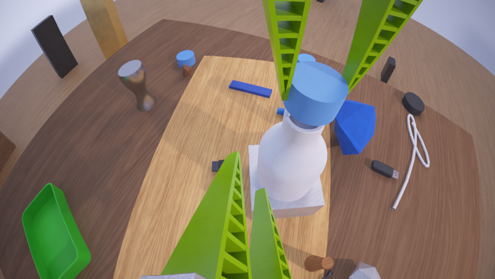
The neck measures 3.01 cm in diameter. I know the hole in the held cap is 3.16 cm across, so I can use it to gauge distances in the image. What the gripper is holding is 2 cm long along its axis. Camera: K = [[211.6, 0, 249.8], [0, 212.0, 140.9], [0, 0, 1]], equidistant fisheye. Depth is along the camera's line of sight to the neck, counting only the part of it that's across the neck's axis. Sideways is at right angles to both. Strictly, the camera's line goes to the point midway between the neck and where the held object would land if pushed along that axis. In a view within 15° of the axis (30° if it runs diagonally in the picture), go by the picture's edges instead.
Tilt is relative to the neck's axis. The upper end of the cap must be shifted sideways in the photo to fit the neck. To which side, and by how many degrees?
Left, 3°
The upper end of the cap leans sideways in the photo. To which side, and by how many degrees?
Right, 3°
